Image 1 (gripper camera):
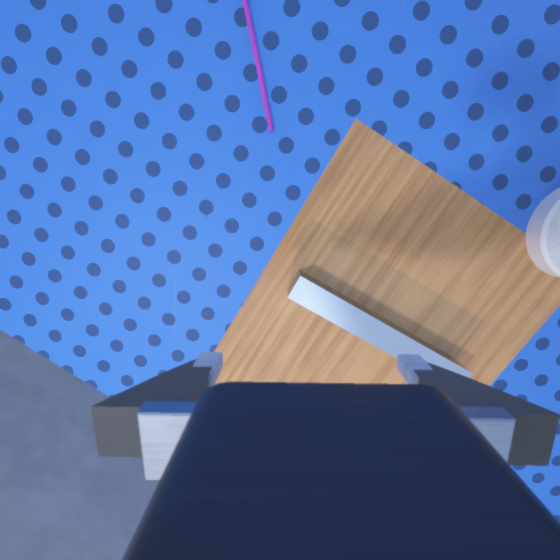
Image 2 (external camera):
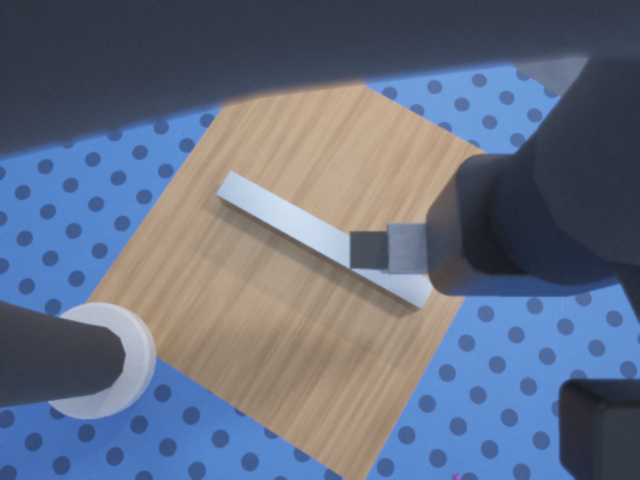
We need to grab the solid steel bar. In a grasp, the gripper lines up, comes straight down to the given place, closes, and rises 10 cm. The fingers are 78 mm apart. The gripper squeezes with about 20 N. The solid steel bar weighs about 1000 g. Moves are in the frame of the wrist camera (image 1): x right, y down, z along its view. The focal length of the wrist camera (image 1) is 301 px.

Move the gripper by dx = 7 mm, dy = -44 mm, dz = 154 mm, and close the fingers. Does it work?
No
